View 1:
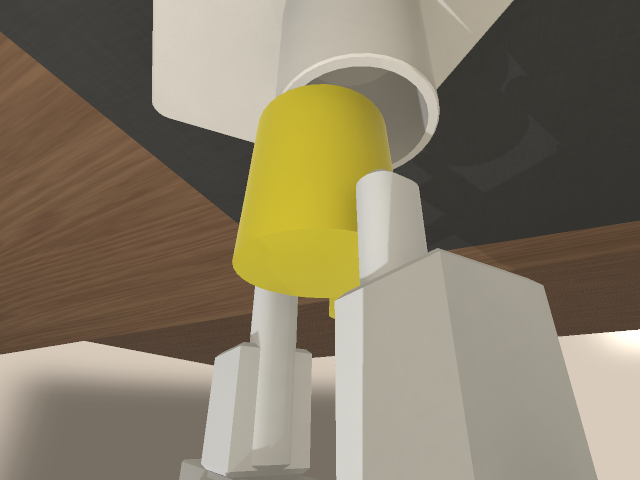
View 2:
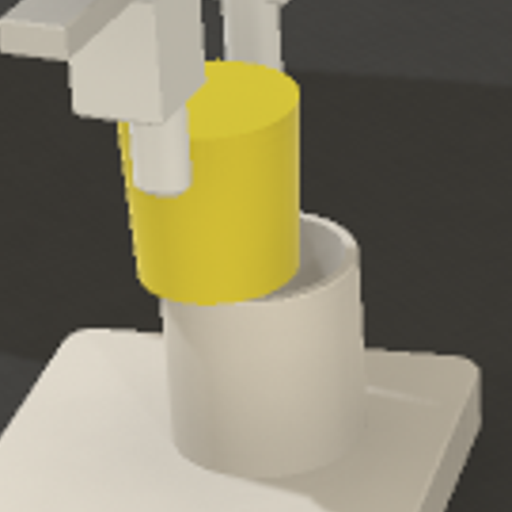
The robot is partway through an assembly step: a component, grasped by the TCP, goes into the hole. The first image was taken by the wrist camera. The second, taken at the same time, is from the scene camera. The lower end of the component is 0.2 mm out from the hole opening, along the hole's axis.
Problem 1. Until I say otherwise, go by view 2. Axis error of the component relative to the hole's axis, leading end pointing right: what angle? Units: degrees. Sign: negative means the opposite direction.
0
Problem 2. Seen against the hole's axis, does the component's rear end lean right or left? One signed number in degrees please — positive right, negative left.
0
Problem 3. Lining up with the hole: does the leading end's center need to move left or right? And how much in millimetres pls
7.2 mm right
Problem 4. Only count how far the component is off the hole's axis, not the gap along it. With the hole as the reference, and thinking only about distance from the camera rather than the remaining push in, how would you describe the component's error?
Closer to the camera than the target
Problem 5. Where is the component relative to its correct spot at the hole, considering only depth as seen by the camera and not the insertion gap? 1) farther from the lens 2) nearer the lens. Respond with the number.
2
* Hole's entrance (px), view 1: [355, 129]
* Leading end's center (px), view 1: [321, 137]
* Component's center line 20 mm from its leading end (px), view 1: [320, 212]
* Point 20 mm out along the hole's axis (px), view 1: [358, 204]
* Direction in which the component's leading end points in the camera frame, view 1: [0.01, -0.90, 0.44]
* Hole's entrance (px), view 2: [258, 255]
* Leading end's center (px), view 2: [219, 265]
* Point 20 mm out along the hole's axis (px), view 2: [251, 154]
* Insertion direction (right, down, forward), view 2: [0.03, 0.92, 0.38]
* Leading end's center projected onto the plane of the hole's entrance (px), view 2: [219, 266]
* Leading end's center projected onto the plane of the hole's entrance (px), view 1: [321, 137]
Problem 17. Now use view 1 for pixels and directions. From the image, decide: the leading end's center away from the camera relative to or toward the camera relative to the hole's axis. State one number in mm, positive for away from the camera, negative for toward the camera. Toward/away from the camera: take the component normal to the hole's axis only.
2.2
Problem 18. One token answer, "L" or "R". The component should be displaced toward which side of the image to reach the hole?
R
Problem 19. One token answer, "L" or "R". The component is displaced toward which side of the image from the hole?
L
